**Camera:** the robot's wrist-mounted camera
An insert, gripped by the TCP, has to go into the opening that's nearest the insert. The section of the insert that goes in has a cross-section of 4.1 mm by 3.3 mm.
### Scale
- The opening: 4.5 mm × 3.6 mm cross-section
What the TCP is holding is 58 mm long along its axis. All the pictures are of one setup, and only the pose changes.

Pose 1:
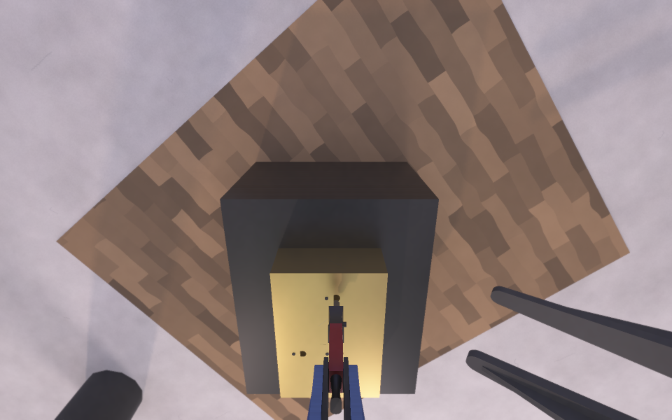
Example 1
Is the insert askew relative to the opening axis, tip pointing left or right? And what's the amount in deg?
0°
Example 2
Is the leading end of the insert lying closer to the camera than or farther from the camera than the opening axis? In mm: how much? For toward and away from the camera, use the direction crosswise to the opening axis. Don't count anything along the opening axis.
0.0 mm
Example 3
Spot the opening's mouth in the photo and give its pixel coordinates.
[336, 298]
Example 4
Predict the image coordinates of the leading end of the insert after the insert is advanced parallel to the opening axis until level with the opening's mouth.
[336, 298]
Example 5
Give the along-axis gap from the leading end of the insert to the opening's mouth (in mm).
4.4

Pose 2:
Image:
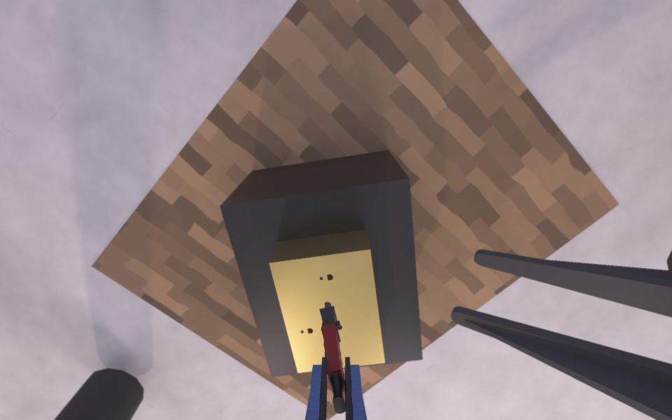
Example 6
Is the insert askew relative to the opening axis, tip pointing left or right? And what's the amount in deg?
6° left
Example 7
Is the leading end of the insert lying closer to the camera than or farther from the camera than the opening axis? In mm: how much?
2.8 mm closer
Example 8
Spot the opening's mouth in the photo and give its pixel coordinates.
[329, 277]
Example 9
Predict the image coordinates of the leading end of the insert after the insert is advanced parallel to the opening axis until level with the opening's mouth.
[328, 273]
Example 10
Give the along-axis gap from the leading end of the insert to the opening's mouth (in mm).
30.0

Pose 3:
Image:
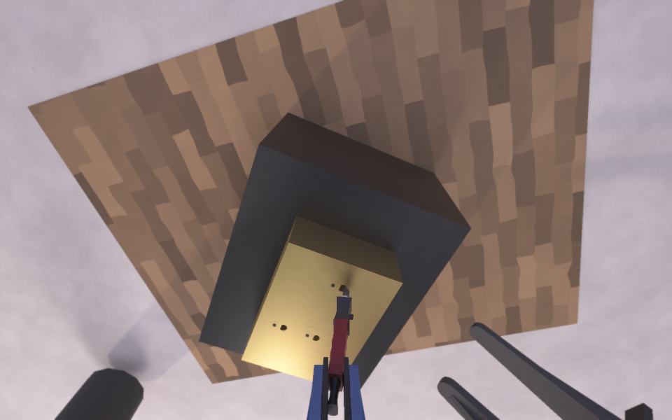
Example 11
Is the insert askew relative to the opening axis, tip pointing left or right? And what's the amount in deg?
4° right
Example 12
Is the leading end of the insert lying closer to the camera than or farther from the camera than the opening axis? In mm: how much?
0.6 mm farther
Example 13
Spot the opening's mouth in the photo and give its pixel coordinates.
[342, 288]
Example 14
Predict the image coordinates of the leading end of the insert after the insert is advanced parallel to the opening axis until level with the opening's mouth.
[345, 289]
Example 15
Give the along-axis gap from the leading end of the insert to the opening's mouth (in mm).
1.5

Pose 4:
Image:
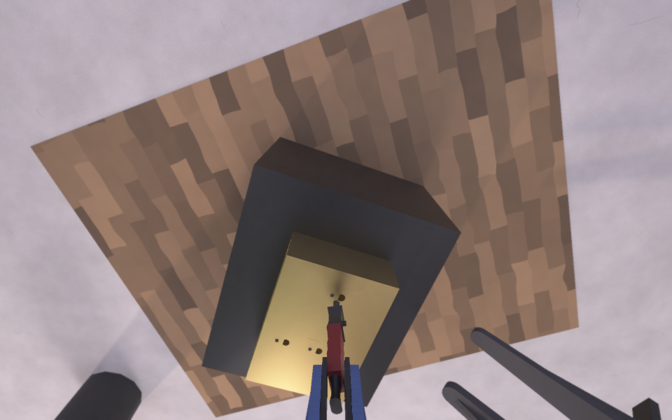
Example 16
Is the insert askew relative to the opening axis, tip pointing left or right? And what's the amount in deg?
0°
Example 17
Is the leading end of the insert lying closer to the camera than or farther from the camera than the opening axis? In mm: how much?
1.5 mm farther
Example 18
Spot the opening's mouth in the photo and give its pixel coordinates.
[341, 297]
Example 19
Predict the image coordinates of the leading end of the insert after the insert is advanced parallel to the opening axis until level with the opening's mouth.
[336, 300]
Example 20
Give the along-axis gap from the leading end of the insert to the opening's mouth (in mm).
2.7

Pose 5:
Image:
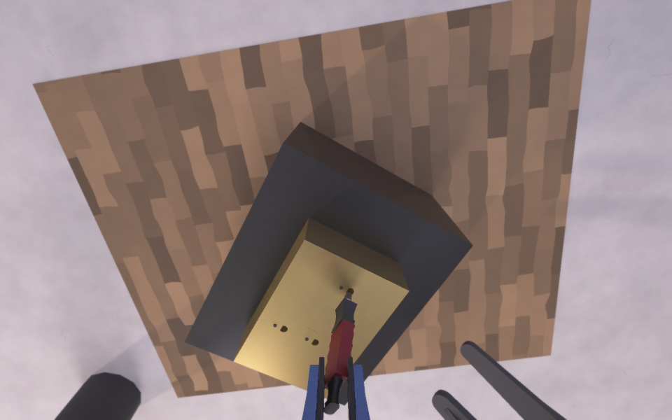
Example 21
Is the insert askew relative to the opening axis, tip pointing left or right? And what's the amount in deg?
8° right
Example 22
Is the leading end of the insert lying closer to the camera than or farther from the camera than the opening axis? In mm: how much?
0.4 mm farther
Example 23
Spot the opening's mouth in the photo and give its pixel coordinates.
[349, 291]
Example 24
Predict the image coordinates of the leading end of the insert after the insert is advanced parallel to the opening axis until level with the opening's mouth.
[347, 292]
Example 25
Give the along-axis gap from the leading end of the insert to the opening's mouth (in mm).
2.3
